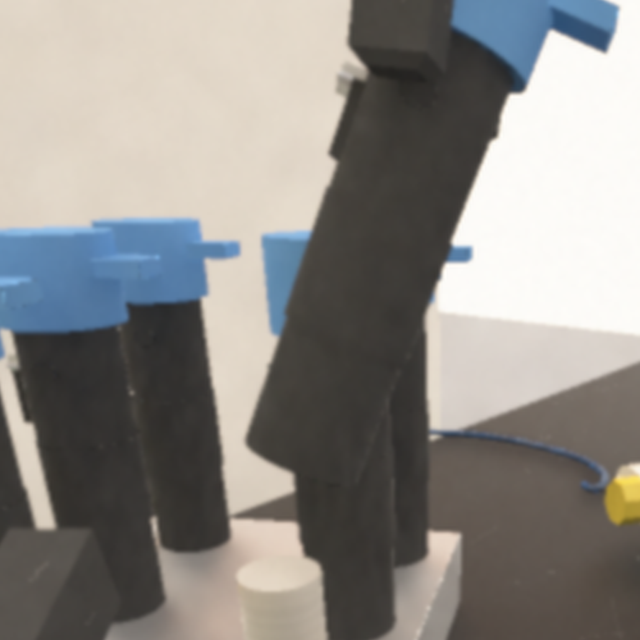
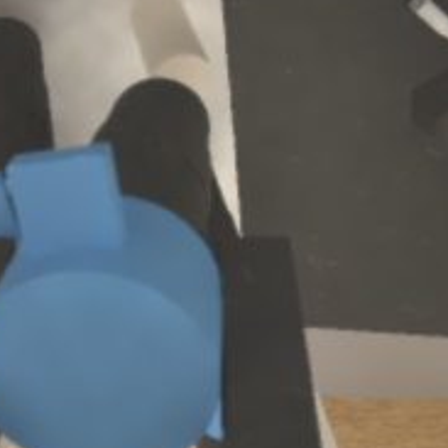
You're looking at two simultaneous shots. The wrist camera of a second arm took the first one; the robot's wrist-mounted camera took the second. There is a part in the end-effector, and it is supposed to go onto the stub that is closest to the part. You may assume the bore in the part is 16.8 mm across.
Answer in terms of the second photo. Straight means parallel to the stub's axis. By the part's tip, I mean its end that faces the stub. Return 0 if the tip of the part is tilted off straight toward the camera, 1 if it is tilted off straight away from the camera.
1
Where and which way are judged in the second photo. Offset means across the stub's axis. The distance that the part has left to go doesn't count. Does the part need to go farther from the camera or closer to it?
Farther from the camera, by 4.3 mm.
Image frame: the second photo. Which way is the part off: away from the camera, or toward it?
toward
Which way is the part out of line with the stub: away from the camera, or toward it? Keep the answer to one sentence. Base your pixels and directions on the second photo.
It is out of line toward the camera.
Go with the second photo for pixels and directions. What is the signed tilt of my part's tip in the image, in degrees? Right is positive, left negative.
8°
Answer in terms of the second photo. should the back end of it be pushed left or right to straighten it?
right
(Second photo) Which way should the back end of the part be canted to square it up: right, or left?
It should be canted right.
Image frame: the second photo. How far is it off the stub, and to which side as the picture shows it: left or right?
8.3 mm to the left
